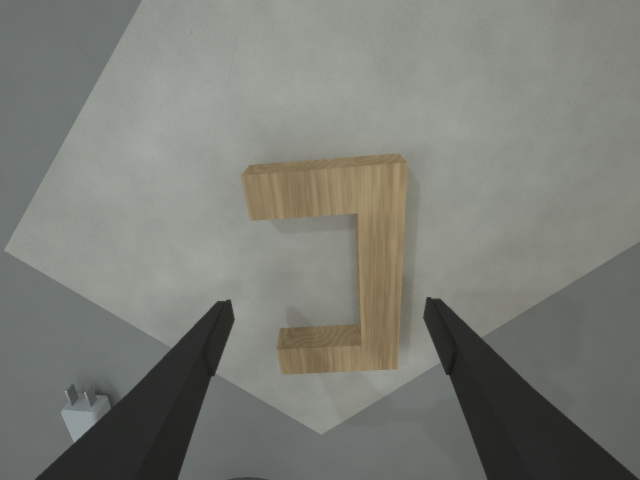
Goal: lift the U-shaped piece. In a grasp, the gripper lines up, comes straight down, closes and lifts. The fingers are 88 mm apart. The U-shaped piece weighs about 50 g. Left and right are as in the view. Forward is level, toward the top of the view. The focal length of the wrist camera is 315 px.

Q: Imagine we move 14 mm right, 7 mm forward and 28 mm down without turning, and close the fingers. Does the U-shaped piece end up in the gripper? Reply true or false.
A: true
